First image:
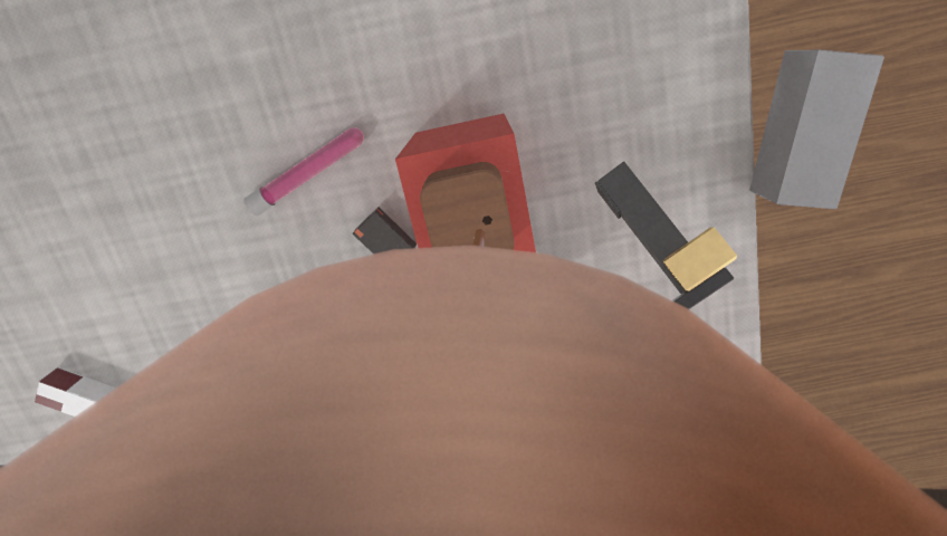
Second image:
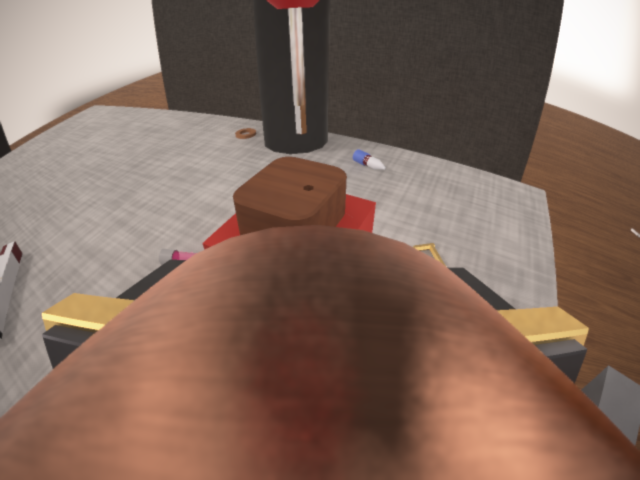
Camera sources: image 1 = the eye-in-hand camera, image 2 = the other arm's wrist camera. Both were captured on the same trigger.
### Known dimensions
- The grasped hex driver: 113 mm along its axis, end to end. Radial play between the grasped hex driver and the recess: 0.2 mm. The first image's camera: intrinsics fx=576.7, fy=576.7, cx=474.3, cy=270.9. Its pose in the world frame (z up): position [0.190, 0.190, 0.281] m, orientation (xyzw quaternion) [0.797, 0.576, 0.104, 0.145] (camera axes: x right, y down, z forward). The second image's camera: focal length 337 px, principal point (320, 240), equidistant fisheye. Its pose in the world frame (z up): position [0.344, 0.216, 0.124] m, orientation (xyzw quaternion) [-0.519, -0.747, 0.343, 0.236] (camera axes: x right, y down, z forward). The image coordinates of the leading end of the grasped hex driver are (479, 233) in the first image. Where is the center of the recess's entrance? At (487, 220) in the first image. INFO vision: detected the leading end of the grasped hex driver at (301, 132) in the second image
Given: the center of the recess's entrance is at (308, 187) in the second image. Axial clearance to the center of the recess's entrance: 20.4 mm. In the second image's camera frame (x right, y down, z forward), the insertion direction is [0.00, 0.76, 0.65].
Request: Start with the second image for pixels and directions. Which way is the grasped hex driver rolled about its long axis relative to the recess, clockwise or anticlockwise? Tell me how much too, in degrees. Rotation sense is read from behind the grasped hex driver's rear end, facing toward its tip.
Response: Unclear from this view: somewhere between 13° clockwise and 14° anticlockwise. I'd look again from closer, or from another side.
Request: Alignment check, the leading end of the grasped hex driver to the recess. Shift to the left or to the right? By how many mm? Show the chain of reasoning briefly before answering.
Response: Tip at (301, 132), recess at (308, 187)
Gap along the axis ≈ 20.4 mm
Pushed straight in, it lands at (303, 184)
Its miss has a component of 5.0 px to the left
Scale that way ≈ 2.78 px/mm
Offset = 5.0 / 2.78 = 1.8 mm
Answer: Right, 1.8 mm
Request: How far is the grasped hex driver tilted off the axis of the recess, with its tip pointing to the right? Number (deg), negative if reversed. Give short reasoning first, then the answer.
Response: Tip at (301, 132)
30 mm back along its center line: (296, 43)
If it were straight, that would be at (298, 43)
The difference has a component of 2.3 px to the left
At about 3.36 px/mm, that's 2.3 / 3.36 = 0.7 mm
Its rear end leans asin(0.7 / 30) = 1° that way, so its tip points to the right
Answer: 1
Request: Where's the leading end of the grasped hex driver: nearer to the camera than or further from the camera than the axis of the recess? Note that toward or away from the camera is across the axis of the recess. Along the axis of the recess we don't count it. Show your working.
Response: The second image: tip at (301, 132), recess at (308, 187)
The first image: tip at (479, 233), recess at (487, 220)
Let g be the gap along the axis, d the offset away from the second image's camera, and s the offset to the right in the second image
s ≈ -1.8 mm
In the second image it looks 18.7 mm out along the axis: 0.85 g + 0.53 d = 18.7
In the first image it looks 4.5 mm out along the axis: 0.27 g - 0.77 d - 0.58 s = 4.5
Solving: g = 20.3 mm, d = 2.6 mm
Answer: Further
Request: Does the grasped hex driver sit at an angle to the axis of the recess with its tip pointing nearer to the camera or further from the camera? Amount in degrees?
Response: Nearer, 1°
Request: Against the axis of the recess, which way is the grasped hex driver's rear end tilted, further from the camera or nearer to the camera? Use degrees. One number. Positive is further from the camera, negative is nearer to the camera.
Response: 1
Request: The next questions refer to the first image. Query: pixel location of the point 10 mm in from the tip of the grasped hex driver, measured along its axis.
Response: (479, 241)
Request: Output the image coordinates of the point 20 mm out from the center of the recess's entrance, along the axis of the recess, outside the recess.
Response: (488, 235)
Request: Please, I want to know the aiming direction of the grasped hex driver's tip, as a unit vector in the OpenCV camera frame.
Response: [0.03, -0.35, 0.94]
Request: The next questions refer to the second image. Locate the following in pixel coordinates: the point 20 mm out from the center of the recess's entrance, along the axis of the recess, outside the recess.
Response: (307, 136)
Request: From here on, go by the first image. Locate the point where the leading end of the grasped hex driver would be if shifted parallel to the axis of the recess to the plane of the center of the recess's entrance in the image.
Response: (479, 218)
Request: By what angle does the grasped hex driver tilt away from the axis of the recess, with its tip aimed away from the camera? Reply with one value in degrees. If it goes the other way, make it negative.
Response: 0
